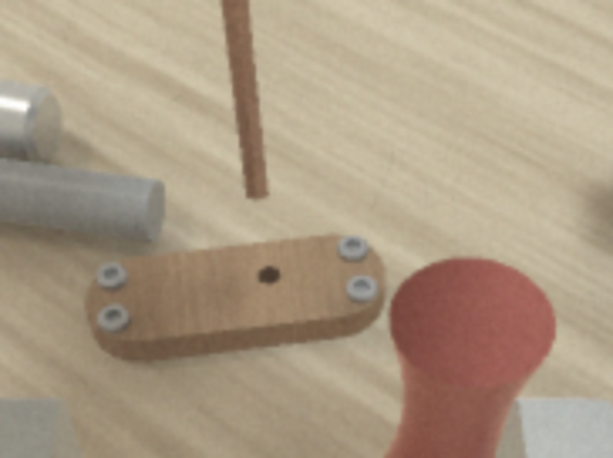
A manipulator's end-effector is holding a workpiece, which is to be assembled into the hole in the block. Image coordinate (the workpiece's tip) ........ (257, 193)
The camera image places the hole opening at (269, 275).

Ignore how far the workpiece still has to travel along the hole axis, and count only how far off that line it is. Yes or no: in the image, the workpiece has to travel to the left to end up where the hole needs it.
No

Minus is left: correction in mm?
1.1 mm

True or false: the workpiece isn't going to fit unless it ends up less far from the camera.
False

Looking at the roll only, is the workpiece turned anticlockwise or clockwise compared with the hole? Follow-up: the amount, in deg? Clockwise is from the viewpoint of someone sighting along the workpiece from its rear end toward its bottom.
Hard to tell from this view: probably between 12° clockwise and 32° anticlockwise. A closer look or another angle would help.

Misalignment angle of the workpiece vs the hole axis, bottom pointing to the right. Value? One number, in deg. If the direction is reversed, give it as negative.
+2

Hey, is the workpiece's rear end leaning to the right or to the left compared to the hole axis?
left

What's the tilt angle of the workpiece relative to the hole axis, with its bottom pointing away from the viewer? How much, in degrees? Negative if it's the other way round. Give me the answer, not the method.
-3
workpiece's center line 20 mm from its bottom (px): (245, 93)
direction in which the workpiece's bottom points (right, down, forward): [0.06, 0.56, 0.83]
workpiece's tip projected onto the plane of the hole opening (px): (264, 283)
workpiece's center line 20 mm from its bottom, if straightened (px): (249, 96)
